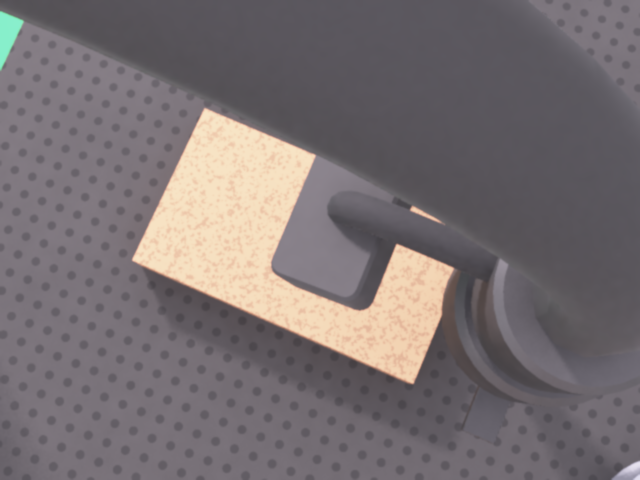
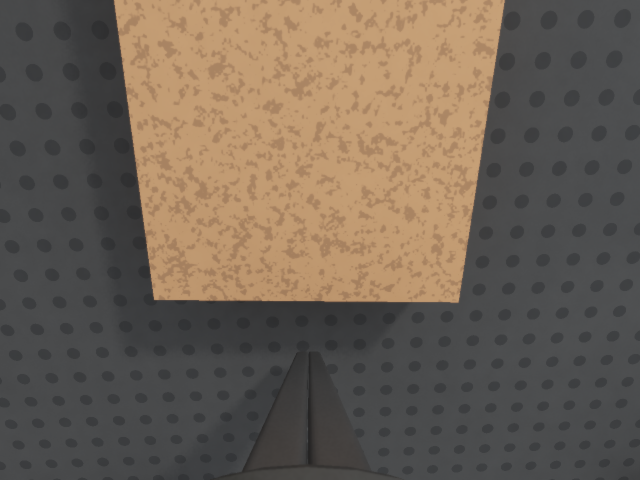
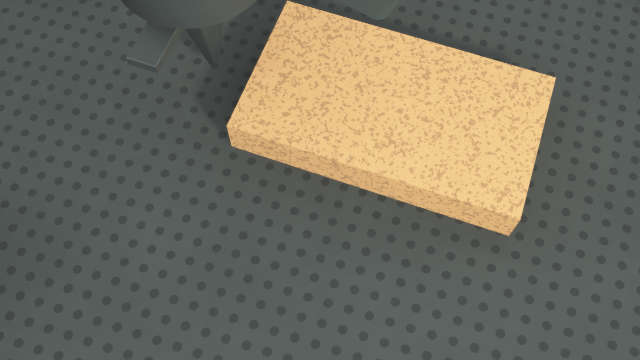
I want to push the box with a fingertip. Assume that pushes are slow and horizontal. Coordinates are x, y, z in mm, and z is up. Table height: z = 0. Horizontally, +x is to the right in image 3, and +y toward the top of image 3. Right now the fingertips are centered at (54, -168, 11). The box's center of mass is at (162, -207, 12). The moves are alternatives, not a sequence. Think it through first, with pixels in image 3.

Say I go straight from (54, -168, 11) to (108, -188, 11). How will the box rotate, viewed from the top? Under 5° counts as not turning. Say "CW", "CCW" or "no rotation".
Center of mass: (392, 112)
Path: (214, 60) to (302, 86)
The line of the push goes through the center of mass.
That leaves almost no lever to turn it.
Answer: no rotation

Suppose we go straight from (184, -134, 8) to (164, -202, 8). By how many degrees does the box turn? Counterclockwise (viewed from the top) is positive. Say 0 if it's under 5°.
Center of mass: (392, 112)
Path: (419, 19) to (393, 109)
The line of the push goes through the center of mass.
That leaves almost no lever to turn it.
Answer: 0

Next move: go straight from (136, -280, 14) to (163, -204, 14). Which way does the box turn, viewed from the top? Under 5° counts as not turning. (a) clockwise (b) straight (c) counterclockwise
Center of mass: (392, 112)
Path: (350, 226) to (394, 106)
The line of the push goes through the center of mass.
That leaves almost no lever to turn it.
Answer: b

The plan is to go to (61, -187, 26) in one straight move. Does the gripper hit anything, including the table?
Path of the gripper's tip: (214, 60) to (220, 70)
Height above the table: 11 mm to 26 mm
Nothing is in the way.
Answer: No.

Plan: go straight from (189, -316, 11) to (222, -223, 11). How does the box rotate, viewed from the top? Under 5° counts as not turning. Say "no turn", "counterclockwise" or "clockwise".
Center of mass: (392, 112)
Path: (452, 291) to (495, 137)
Looking along the push, its line passes 62 mm right of the center of mass.
Pushing on the right turns it counterclockwise.
Answer: counterclockwise
